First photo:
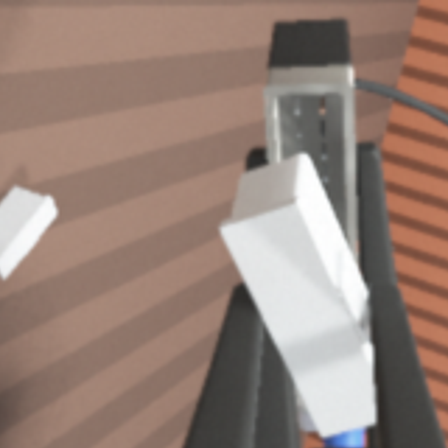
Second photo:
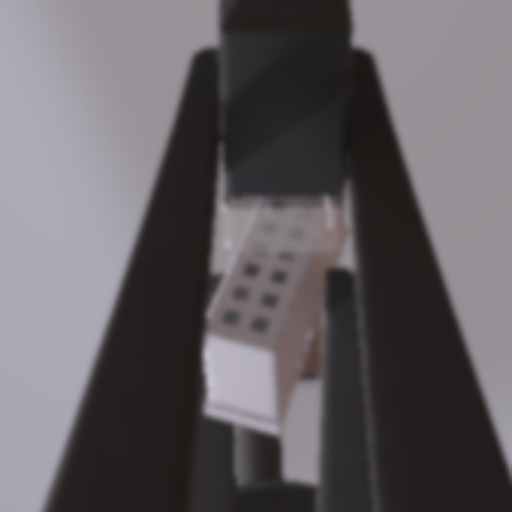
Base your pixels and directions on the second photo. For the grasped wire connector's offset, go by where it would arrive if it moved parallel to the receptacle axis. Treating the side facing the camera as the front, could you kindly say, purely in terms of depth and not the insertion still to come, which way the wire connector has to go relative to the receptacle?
Toward the back
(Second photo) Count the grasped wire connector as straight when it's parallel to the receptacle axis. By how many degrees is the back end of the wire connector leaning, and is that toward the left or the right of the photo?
2°, toward the right.
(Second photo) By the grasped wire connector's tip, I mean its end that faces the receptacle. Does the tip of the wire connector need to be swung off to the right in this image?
Yes.
